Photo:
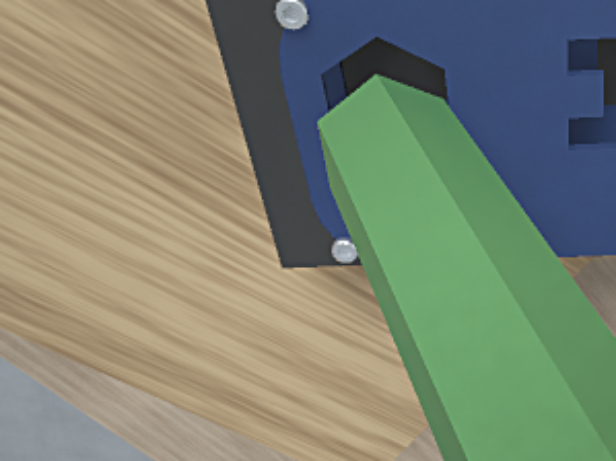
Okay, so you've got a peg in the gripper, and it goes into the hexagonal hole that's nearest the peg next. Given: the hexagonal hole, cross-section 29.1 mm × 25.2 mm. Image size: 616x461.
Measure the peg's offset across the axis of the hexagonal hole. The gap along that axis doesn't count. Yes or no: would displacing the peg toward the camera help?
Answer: Yes
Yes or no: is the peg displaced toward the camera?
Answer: No
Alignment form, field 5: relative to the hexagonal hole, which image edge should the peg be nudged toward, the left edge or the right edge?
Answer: Left edge
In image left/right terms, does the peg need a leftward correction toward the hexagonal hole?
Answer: Yes
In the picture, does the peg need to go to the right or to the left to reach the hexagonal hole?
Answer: It needs to go to the left.
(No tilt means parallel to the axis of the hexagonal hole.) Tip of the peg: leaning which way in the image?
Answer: Left
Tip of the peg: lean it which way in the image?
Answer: Right
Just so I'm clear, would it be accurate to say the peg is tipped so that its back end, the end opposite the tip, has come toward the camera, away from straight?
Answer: Yes
